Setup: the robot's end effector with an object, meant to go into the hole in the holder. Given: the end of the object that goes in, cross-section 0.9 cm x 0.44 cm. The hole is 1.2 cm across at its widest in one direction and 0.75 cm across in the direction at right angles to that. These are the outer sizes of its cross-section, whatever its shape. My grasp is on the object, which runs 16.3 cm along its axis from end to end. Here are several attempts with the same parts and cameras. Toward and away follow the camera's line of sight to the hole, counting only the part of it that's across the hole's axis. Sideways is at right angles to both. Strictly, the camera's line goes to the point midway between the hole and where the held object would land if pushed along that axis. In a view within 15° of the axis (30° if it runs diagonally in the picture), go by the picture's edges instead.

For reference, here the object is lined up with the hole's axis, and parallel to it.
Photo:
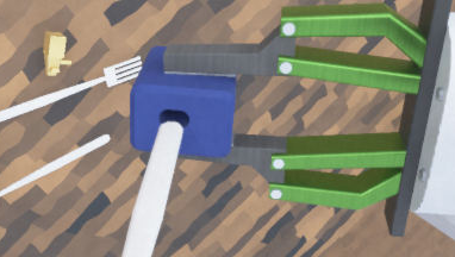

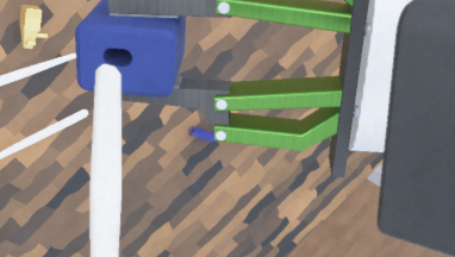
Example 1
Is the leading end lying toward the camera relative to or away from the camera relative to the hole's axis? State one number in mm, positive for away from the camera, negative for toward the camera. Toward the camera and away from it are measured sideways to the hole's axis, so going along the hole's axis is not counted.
-6.9
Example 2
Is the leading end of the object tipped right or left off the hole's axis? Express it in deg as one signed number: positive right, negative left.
-16
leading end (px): x=108, y=68

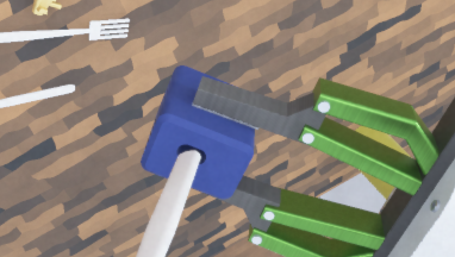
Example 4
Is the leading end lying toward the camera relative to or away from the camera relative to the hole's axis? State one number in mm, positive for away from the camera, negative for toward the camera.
-3.1
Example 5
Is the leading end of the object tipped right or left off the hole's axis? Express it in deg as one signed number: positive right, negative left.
+3
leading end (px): x=190, y=153

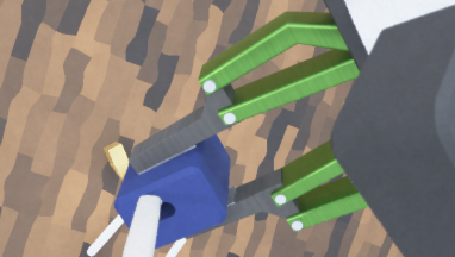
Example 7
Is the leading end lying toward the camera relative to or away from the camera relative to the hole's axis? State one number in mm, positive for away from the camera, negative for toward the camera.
-5.5
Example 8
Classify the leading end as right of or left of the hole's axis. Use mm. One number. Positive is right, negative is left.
-5.6
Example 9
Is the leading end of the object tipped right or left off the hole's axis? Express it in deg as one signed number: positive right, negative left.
-1
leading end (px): x=150, y=198

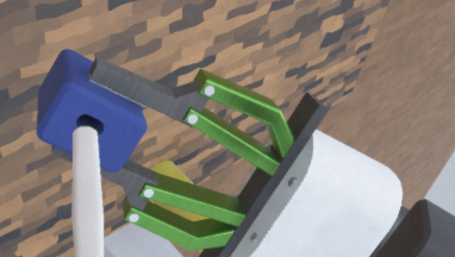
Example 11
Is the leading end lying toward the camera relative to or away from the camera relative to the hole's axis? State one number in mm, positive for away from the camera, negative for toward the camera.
-7.9
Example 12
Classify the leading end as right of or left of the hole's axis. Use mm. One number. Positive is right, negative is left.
-2.3
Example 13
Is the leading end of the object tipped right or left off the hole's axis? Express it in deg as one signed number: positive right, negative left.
+2
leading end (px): x=84, y=129

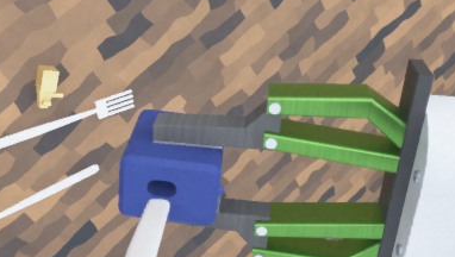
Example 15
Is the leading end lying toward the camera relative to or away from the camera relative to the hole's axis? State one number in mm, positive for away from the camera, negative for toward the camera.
+4.3
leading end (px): x=159, y=202

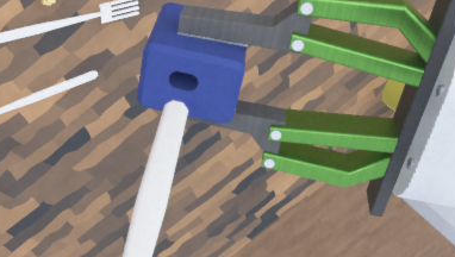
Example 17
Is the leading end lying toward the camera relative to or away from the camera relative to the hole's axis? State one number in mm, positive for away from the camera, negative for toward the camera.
+0.4
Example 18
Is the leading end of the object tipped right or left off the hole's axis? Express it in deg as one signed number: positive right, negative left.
0
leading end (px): x=177, y=104

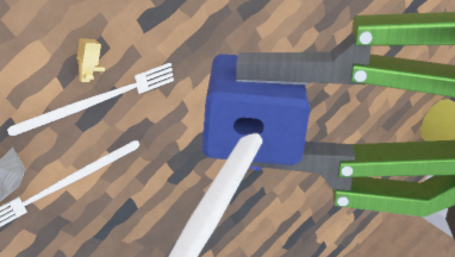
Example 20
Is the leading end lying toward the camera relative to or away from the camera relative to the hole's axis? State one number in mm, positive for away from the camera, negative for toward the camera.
-0.5
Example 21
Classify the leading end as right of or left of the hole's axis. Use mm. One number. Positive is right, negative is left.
+1.6
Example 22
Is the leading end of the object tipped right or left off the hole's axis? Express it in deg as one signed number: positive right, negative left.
+14
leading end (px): x=253, y=137
